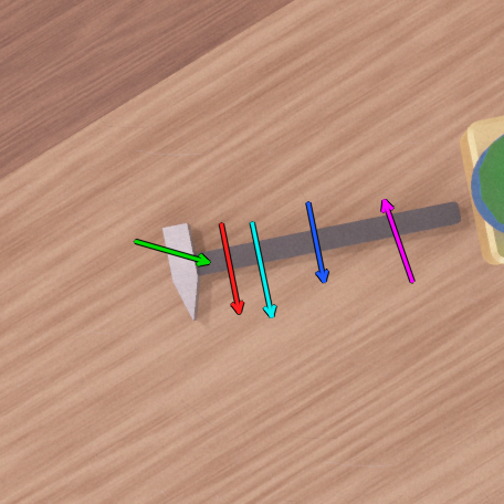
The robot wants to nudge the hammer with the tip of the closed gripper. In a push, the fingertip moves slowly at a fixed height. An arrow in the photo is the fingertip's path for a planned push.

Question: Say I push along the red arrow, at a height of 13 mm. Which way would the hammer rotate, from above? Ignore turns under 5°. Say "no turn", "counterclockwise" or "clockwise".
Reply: clockwise
